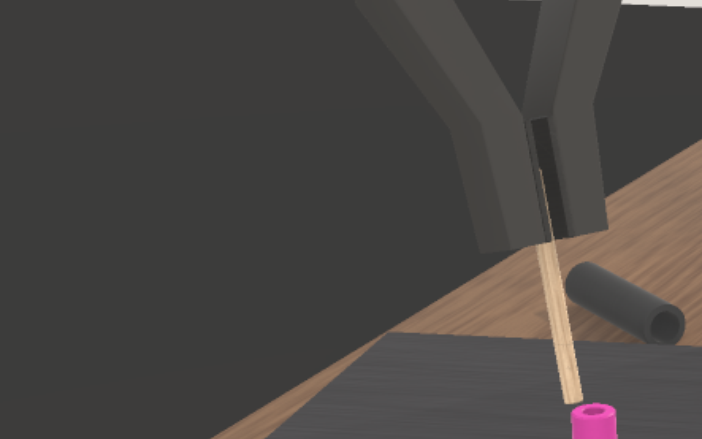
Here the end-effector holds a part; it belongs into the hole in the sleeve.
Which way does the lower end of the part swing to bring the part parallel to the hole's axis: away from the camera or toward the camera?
away
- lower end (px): x=574, y=402
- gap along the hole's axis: 0.7 mm

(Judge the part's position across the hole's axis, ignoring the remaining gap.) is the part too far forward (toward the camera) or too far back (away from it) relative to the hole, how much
too far back, 4.3 mm

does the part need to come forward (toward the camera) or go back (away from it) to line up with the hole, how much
forward, 4.3 mm
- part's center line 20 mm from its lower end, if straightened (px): x=569, y=321
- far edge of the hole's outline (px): x=593, y=406
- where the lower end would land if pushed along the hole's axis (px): x=574, y=405

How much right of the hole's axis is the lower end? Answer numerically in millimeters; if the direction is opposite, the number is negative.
-4.4
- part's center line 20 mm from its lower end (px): x=558, y=318
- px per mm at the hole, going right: 4.3
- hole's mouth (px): x=593, y=410
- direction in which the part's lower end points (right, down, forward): [0.18, 0.98, -0.02]
